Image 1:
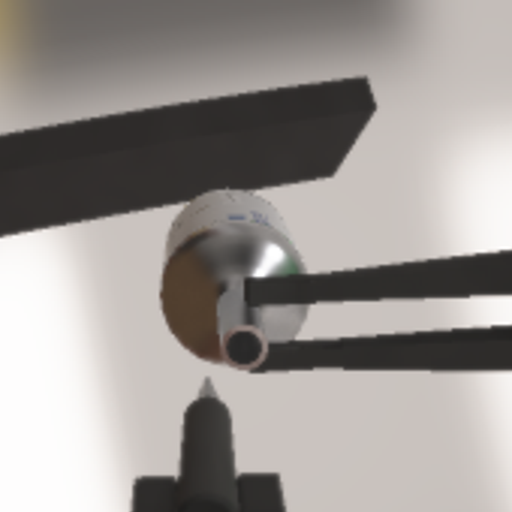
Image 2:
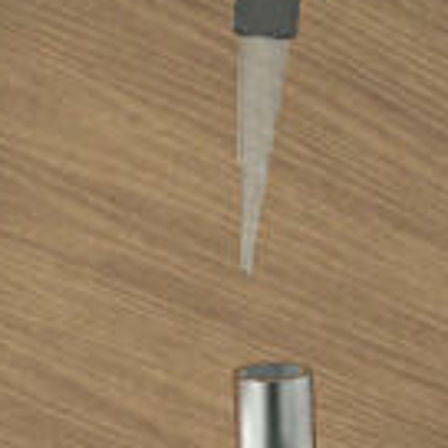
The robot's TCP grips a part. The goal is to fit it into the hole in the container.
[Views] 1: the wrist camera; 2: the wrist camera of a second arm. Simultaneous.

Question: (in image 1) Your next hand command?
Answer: Swing the part's rear end 7° away from the camera, pivoting on its leading end. Shift the part 11.4 mm right and 3.3 mm toward the camera. Then guide it straight in.
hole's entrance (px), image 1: [244, 347]
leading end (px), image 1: [207, 380]
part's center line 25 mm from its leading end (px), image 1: [207, 401]
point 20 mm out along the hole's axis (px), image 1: [247, 370]
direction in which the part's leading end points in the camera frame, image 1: [-0.01, -0.19, 0.98]
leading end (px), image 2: [245, 271]
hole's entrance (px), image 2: [272, 371]
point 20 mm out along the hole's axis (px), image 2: [267, 257]
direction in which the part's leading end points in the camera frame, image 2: [-0.08, 0.97, 0.23]
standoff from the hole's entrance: 15.8 mm
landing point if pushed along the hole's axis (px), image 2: [249, 356]
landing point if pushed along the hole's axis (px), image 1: [206, 362]

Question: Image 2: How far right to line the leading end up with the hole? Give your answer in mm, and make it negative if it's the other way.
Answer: 3.9

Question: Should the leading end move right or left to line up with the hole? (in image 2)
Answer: right
